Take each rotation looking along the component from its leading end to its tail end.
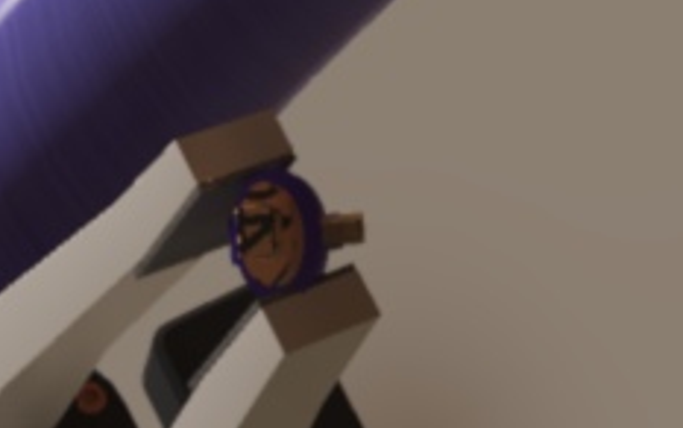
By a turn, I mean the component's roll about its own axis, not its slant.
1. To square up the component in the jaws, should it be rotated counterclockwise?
yes
